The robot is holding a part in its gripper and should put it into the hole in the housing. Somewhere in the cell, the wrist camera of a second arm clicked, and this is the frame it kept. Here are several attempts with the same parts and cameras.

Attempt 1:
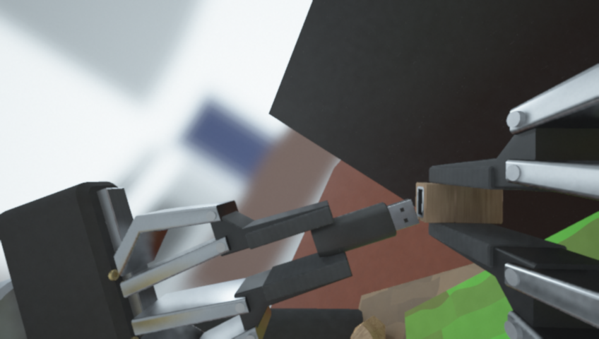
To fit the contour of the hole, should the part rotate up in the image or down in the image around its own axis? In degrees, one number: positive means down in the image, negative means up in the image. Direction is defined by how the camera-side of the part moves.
2
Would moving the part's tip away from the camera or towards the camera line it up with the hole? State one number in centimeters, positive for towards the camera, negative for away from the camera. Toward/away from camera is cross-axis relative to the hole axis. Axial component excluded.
0.22
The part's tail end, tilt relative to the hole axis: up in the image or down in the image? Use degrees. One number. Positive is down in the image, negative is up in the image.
19
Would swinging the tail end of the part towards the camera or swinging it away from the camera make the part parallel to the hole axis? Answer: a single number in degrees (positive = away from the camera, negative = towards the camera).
-7
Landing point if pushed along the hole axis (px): [418, 210]
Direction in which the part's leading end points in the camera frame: [0.94, -0.33, -0.08]

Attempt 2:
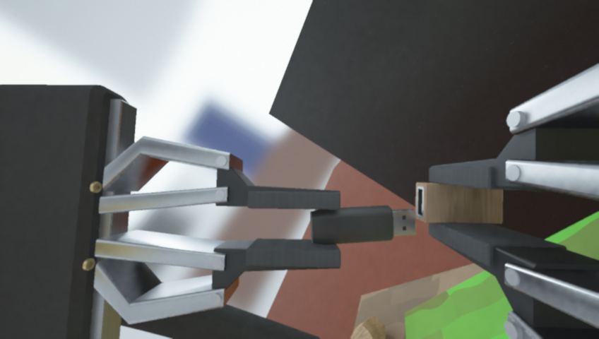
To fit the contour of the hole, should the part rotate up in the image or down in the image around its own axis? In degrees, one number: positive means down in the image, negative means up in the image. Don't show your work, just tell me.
-1
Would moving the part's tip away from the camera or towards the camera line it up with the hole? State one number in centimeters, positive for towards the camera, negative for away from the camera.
0.53
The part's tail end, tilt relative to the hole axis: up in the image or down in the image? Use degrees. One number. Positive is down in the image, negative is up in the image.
4
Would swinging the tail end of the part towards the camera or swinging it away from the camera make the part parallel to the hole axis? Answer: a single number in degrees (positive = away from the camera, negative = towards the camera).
4
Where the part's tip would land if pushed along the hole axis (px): [416, 221]
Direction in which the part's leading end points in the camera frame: [1.00, -0.04, 0.06]

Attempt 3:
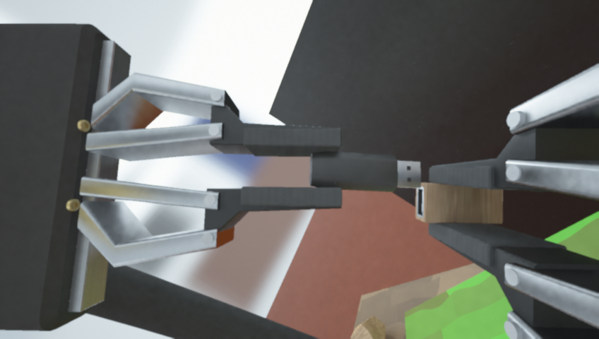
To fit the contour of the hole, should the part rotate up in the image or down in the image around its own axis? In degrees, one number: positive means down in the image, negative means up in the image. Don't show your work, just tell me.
8
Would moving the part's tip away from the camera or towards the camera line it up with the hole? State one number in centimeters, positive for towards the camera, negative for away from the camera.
-0.36
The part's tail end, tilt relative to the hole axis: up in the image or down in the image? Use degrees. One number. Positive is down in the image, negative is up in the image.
-2
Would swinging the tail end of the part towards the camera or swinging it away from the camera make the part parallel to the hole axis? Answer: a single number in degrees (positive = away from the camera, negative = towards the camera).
4
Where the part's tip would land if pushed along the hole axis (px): [423, 175]
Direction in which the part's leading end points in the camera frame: [1.00, 0.05, 0.06]

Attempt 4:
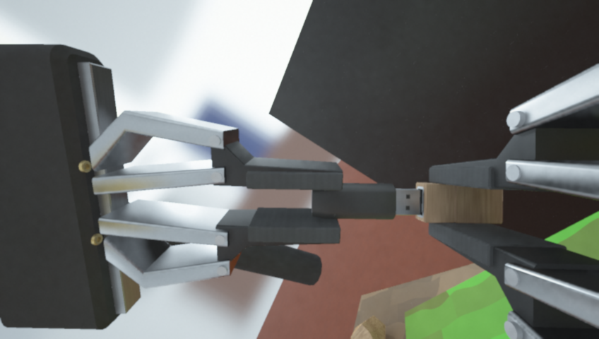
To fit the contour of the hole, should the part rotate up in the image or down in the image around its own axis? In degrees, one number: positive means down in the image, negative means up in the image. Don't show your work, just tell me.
0
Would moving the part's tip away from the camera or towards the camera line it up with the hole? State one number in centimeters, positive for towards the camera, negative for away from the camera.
-0.02
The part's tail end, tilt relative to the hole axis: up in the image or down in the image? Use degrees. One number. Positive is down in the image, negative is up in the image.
0
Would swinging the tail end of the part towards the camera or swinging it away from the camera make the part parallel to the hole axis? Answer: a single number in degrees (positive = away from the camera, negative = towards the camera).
0
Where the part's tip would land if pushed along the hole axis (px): [420, 201]
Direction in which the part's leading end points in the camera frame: [1.00, 0.01, -0.01]

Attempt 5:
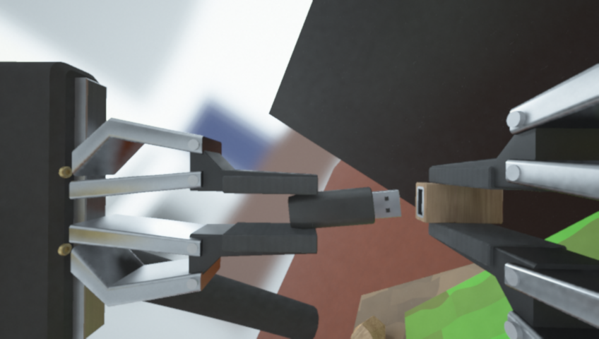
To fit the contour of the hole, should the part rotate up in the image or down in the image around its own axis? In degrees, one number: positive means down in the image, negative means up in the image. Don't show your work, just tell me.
1
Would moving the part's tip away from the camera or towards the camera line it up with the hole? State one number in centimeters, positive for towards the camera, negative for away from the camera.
-0.49
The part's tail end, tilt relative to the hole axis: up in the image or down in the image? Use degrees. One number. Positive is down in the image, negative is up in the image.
6
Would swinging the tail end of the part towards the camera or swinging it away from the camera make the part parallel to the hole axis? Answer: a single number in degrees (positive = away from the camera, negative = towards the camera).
-6
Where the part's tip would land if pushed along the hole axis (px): [425, 203]
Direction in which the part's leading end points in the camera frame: [0.99, -0.10, -0.11]

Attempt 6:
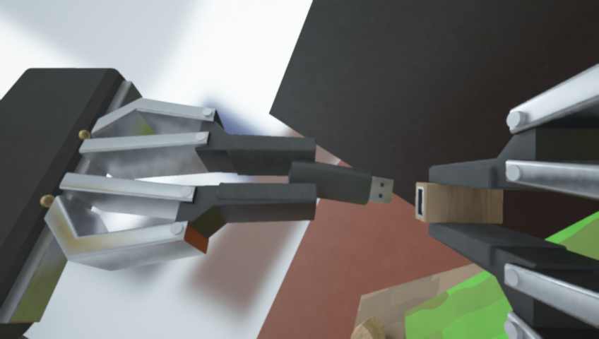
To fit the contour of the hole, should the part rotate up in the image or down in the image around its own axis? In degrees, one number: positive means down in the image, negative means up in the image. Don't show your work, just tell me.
1
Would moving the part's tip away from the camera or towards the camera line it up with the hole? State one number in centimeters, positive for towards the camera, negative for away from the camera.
0.34
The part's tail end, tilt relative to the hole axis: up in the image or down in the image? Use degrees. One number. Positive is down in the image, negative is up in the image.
-8
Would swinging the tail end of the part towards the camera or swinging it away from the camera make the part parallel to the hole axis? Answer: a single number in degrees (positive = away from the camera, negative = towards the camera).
9
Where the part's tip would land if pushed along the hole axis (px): [416, 192]
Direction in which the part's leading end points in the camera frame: [0.98, 0.16, 0.12]

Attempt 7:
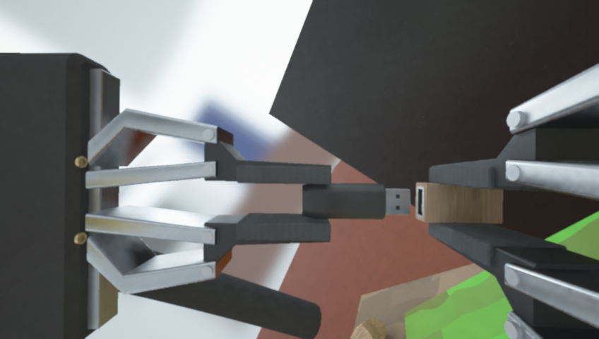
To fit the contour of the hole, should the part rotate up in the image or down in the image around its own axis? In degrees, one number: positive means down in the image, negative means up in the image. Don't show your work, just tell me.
0
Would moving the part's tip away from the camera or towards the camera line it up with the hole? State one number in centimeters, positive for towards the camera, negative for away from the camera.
0.00
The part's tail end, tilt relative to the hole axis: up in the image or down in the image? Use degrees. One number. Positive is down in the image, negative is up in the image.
0
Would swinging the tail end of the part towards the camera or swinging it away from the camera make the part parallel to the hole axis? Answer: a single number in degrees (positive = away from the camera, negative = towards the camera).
0
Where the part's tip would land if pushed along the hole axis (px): [420, 201]
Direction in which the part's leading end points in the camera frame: [1.00, 0.01, -0.01]

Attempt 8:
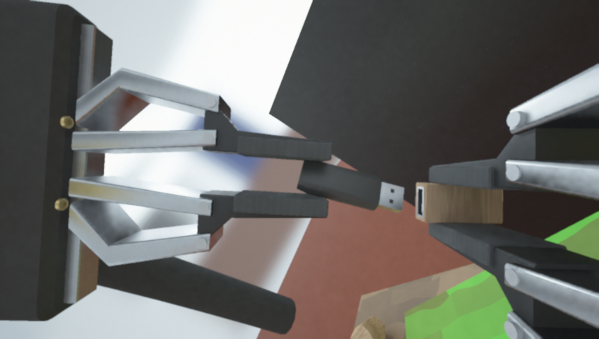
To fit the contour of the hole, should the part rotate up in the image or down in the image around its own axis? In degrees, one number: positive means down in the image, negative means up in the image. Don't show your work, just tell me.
22
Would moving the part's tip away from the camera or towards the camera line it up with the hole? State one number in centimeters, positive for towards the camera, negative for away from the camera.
0.15
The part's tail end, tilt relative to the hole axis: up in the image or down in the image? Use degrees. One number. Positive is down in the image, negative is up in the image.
-14
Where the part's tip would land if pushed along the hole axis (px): [418, 200]
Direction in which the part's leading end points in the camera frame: [0.97, 0.25, -0.01]
